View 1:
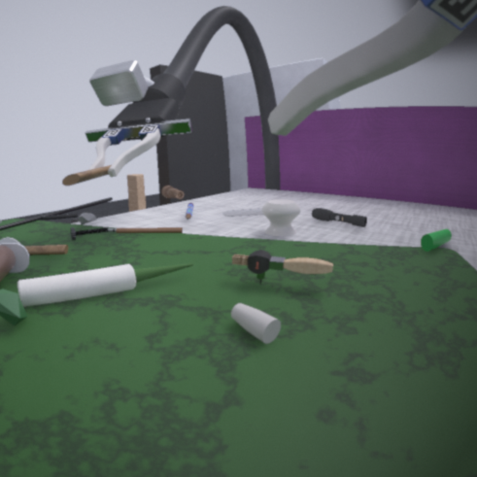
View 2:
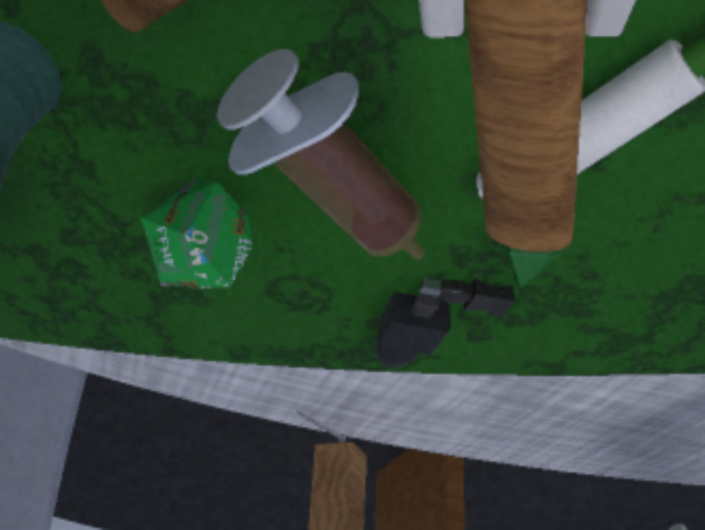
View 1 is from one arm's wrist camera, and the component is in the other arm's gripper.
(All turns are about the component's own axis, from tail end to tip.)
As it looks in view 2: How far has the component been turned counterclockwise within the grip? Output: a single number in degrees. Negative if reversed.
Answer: -15
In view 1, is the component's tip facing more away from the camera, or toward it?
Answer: toward
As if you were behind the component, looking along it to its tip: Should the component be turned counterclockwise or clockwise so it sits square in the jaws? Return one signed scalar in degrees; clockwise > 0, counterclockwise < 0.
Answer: -15
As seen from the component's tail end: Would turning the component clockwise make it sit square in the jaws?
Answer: no
